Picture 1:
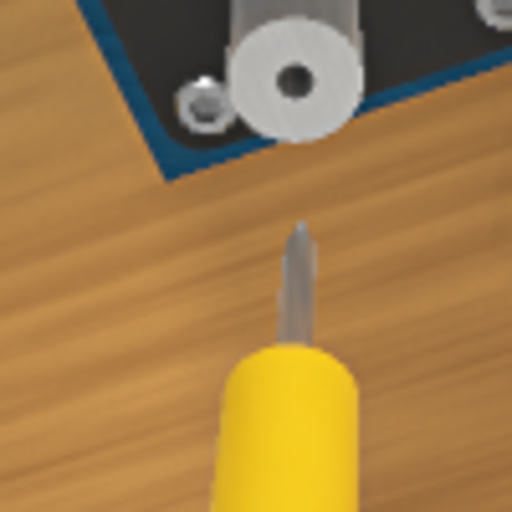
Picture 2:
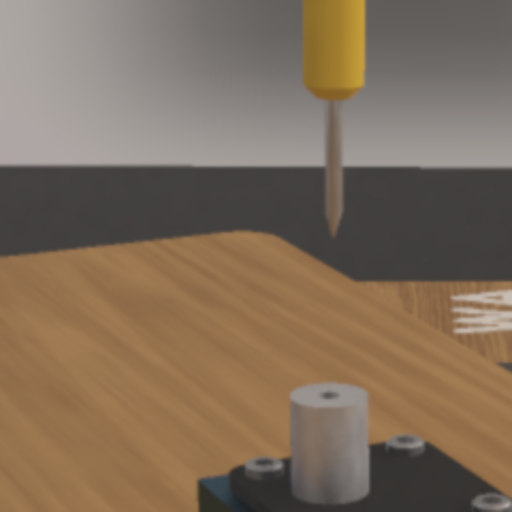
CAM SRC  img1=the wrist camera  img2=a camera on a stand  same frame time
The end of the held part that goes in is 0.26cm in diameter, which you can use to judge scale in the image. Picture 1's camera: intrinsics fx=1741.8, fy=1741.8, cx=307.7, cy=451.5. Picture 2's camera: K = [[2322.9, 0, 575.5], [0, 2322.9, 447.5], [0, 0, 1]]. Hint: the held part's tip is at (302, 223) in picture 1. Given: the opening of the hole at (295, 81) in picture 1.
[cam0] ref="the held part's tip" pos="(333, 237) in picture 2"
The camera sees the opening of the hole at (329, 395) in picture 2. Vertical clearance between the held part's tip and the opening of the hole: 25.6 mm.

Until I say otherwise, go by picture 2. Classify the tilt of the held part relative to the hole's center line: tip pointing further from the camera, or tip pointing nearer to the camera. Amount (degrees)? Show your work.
If it were straight, the held part would be seen about 76° from end-on
It's seen about 78° from end-on
Its tail end leans 78 - 76 = 2° further from the camera, so its tip points nearer to the camera
So: Nearer, 2 deg
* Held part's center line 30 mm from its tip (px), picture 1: (287, 463)
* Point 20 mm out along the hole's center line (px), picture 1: (297, 197)
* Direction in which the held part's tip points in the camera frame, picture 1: [0.03, -0.62, 0.79]
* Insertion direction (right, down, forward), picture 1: [-0.01, -0.63, 0.78]
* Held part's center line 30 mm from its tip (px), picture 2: (333, 39)
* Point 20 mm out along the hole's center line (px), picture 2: (327, 271)
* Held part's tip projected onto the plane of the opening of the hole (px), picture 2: (335, 395)
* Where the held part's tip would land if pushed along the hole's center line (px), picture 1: (299, 71)
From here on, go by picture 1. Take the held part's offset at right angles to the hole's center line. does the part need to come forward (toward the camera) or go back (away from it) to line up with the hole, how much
back, 1.0 mm
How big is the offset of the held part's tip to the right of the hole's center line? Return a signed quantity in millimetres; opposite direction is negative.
0.3
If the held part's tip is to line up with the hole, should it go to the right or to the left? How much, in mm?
Left, 0.3 mm
